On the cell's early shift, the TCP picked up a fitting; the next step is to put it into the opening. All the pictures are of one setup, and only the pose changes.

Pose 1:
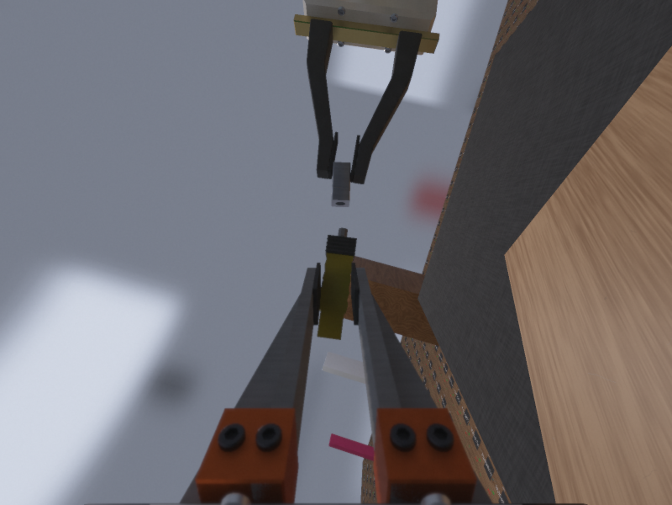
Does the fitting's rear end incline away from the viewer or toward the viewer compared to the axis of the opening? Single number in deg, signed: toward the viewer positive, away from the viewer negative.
5

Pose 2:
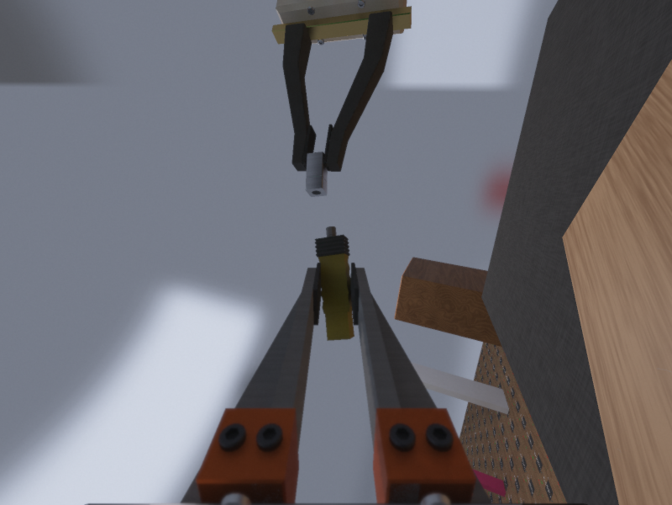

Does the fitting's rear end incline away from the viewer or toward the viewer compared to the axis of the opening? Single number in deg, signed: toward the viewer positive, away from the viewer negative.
-3

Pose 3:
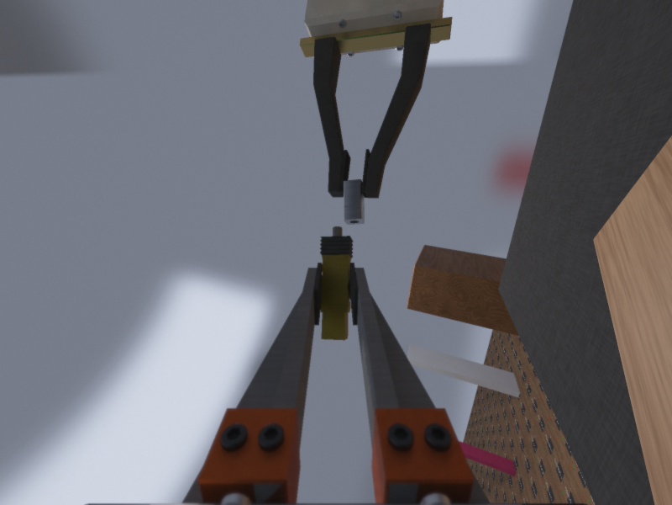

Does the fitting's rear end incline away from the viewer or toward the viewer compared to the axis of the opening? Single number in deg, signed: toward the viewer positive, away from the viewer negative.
1

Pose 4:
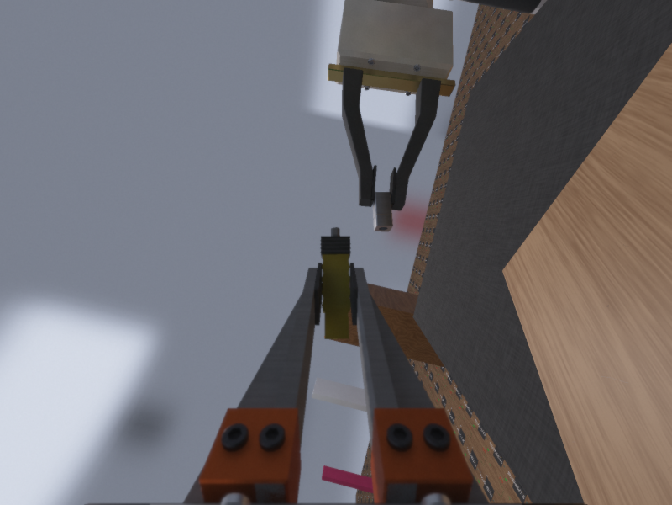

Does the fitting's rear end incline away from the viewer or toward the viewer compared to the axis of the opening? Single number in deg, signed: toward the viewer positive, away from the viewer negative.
0

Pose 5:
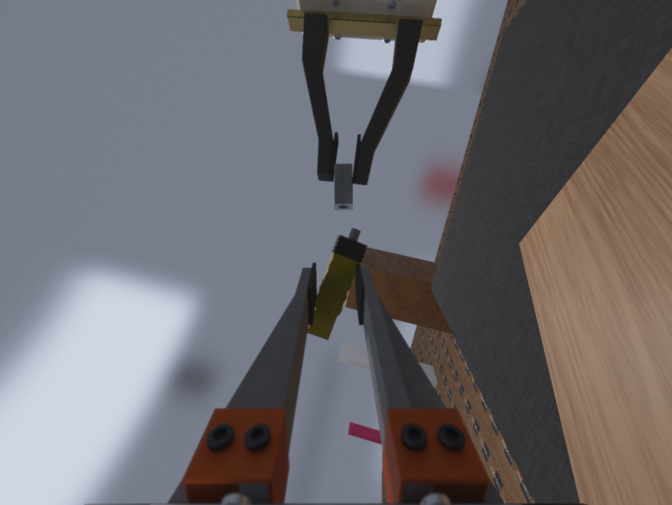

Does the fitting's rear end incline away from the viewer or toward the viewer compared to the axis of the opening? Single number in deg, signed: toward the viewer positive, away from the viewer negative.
-6
